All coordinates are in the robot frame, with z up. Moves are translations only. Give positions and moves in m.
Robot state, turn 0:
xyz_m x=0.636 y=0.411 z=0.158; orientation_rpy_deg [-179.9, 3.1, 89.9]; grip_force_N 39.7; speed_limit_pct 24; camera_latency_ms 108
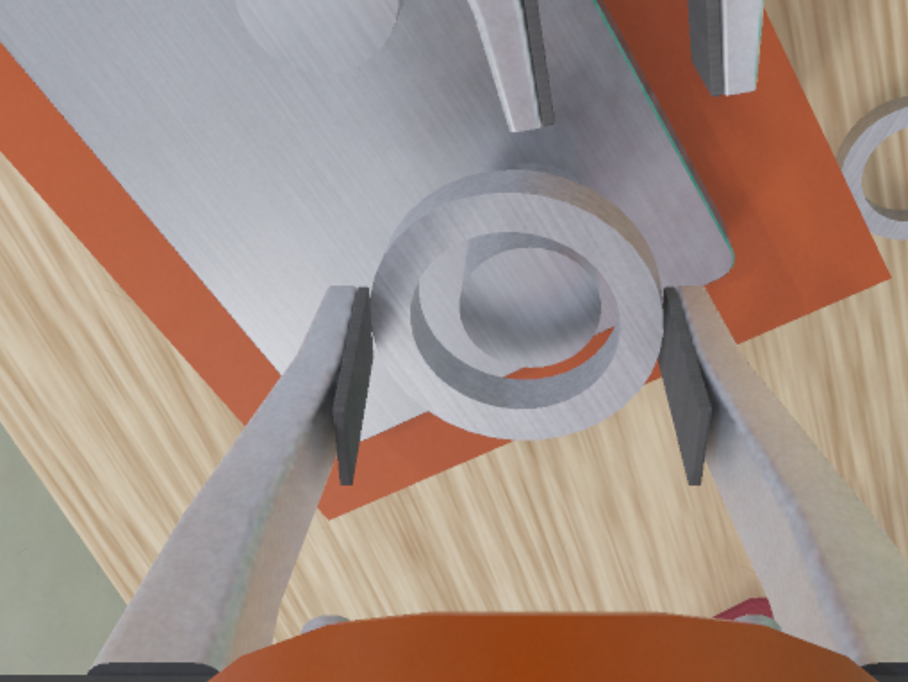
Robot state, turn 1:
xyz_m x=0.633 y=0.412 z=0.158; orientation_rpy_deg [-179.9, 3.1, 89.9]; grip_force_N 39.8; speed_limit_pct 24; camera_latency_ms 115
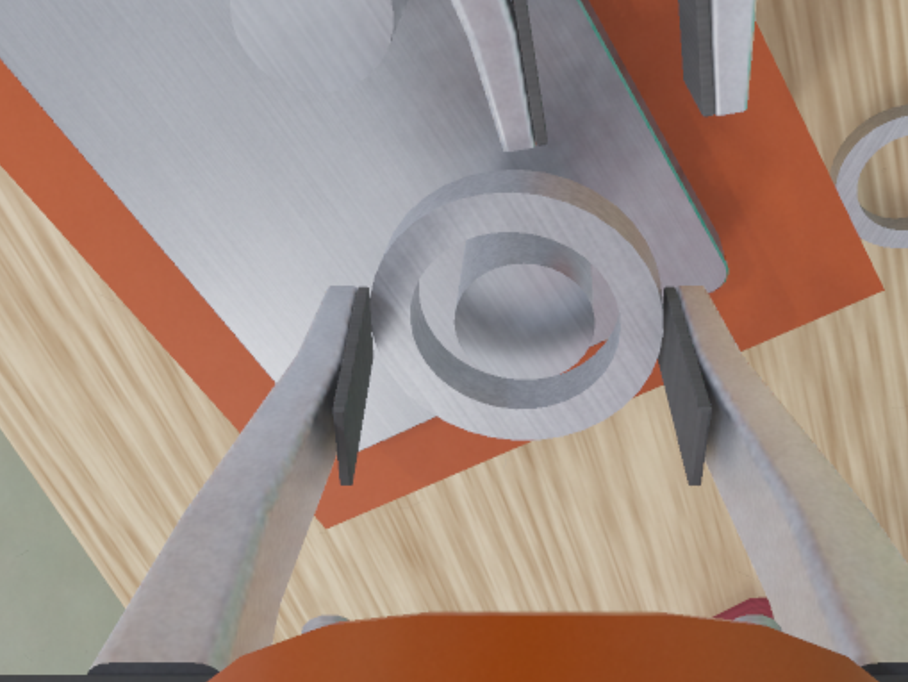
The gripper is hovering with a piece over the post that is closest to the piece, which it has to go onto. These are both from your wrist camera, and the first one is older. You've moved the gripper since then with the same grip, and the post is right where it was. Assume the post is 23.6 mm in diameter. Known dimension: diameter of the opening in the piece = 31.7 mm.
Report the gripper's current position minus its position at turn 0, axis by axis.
x=-0.003 y=0.001 z=0.000
